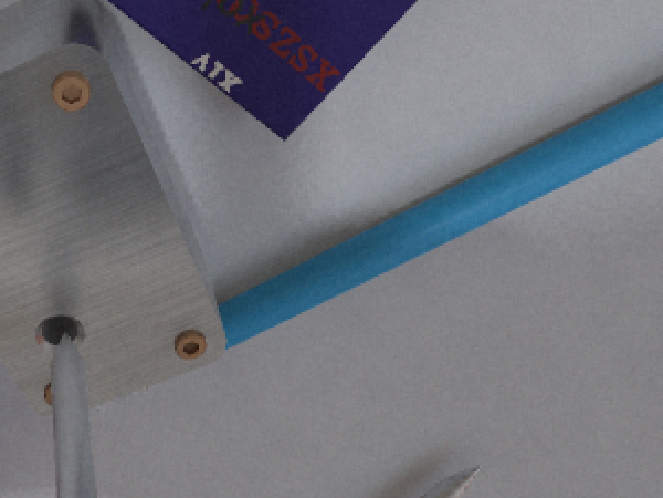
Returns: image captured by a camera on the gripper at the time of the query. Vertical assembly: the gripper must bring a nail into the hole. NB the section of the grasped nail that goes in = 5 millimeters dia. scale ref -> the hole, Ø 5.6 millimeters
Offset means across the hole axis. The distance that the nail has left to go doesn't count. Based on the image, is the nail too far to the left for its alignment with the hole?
No
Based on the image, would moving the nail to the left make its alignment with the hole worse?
No
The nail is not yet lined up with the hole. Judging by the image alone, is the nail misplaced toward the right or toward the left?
Toward the right
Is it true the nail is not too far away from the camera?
Yes
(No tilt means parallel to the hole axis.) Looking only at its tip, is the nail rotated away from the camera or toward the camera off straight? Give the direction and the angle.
Away from the camera, 2°
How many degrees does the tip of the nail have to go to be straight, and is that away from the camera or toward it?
2°, toward the camera
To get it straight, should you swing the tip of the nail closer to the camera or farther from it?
closer
